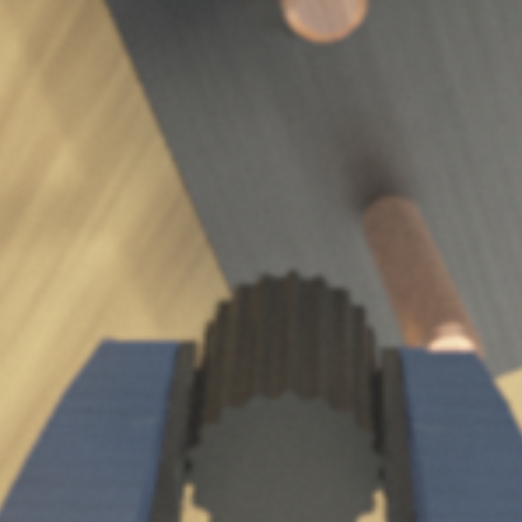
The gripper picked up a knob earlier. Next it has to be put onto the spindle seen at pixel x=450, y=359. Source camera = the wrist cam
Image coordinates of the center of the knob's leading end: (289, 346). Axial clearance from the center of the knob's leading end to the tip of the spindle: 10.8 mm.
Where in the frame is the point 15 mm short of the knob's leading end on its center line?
(286, 439)
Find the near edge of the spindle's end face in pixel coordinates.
(443, 338)
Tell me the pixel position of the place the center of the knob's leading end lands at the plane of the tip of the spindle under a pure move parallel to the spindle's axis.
(275, 289)
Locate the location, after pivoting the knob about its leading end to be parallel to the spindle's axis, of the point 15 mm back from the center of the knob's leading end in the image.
(312, 439)
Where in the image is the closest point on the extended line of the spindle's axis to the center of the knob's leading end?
(474, 417)
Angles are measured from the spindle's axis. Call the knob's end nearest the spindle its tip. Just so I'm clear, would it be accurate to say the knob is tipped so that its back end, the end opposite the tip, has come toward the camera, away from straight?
Yes
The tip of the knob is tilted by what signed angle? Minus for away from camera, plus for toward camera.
-3°
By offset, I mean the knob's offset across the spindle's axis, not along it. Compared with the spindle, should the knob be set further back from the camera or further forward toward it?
Further back
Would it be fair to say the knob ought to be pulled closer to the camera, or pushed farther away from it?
pushed
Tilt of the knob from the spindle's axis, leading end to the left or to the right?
right
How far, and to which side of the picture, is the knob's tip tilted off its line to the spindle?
8° to the right
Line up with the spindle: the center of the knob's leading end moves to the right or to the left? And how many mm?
15.3 mm right
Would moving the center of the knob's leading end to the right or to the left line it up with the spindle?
right
